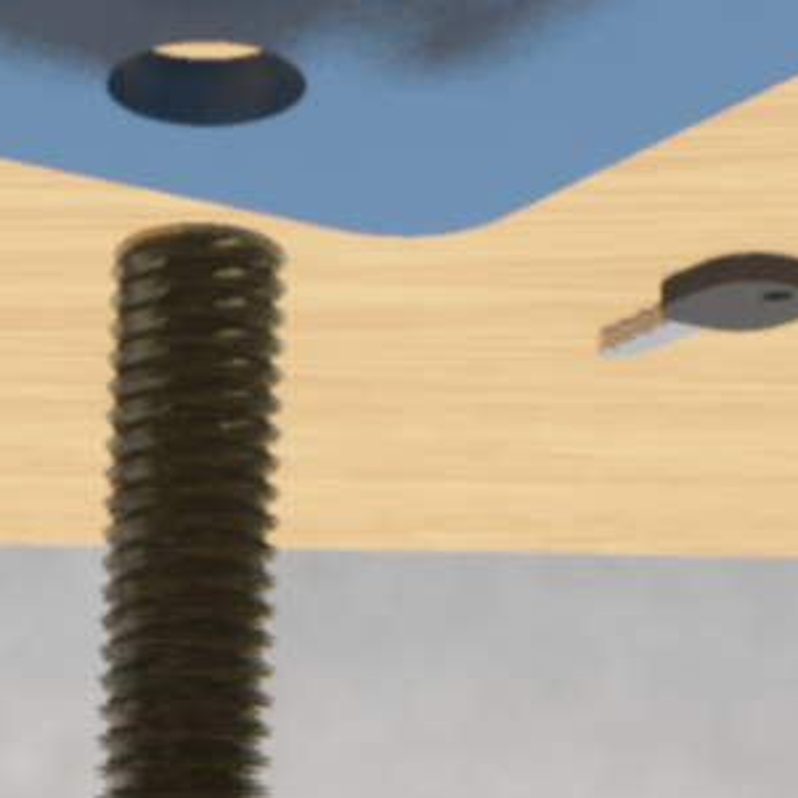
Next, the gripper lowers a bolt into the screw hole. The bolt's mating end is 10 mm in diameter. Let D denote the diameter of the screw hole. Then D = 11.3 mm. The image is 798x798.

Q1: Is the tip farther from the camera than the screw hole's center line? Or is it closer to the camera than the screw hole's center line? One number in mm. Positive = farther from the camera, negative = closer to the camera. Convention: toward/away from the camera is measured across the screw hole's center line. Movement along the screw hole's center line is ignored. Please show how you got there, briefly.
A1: Tip at (199, 251), screw hole at (206, 87)
Gap along the axis ≈ 9.4 mm
Pushed straight in, it lands at (204, 87)
Its miss has a component of 0.8 px farther from the camera
Scale that way ≈ 7.42 px/mm
Offset = 0.8 / 7.42 = 0.1 mm
Answer: 0.1

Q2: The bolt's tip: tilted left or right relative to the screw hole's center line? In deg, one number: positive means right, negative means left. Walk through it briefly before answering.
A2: Tip at (199, 251)
20 mm back along its center line: (188, 606)
If it were straight, that would be at (188, 606)
The difference has a component of 0.0 px right
At about 18.24 px/mm, that's 0.0 / 18.24 = 0.0 mm
Its back end leans asin(0.0 / 20) = 0° that way
Answer: 0

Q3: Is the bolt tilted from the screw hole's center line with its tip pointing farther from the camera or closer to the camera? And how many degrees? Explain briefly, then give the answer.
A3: If it were straight, the bolt would be seen about 71° from end-on
It's seen about 71° from end-on
Its back end leans 71 - 71 = 0°
Answer: 0 degrees
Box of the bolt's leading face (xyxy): [114, 221, 285, 278]
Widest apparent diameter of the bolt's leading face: 172 px
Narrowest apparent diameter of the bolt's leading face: 58 px
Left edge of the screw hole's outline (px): (105, 86)
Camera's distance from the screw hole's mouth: 12.3 cm
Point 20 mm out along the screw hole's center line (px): (194, 438)
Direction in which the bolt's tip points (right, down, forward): [0.04, -1.00, 0.08]
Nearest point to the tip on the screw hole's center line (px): (200, 250)
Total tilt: 0 degrees
